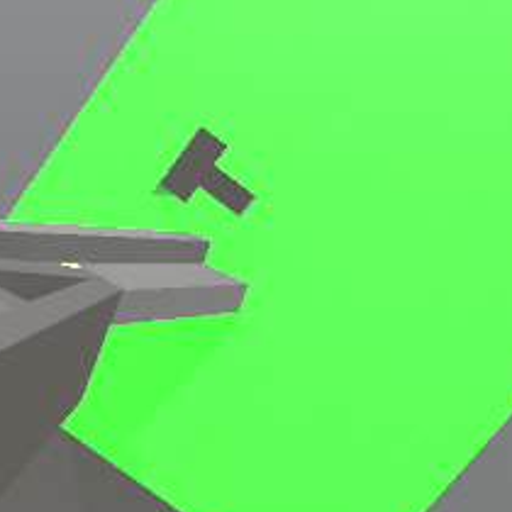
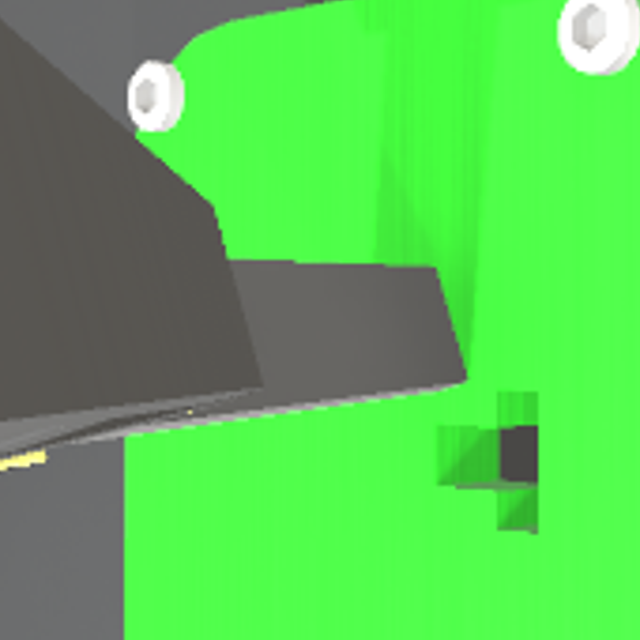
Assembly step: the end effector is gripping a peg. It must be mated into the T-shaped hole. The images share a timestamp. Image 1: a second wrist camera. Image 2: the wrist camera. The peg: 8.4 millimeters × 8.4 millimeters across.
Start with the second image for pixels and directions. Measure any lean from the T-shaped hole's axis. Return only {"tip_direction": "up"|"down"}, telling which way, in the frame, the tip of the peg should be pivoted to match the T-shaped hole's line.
{"tip_direction": "down"}

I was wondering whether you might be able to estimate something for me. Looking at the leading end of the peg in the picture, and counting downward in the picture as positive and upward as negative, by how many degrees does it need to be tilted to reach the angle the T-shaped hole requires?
+2°

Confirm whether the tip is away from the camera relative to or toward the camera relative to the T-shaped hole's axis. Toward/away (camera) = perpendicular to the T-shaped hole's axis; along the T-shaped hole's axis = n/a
Away

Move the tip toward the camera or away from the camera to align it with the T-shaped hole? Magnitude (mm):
Toward, 6 mm

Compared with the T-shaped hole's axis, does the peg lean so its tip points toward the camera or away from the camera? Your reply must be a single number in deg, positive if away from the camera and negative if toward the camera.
22

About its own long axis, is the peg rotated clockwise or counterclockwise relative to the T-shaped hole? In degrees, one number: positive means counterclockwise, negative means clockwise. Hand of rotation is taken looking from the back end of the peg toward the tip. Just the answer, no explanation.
17

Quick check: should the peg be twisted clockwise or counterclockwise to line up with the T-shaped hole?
clockwise
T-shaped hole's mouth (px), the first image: [210, 186]
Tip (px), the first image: [210, 282]
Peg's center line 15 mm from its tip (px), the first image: [148, 285]
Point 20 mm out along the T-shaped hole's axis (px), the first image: [184, 226]
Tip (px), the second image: [399, 341]
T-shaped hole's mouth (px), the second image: [485, 459]
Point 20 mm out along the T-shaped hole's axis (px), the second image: [262, 478]
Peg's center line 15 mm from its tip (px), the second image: [304, 347]
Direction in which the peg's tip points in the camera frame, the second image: [0.37, 0.00, 0.93]
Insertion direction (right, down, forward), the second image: [0.69, 0.01, 0.73]
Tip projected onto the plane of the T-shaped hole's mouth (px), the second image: [421, 341]
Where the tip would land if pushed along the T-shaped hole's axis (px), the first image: [213, 277]
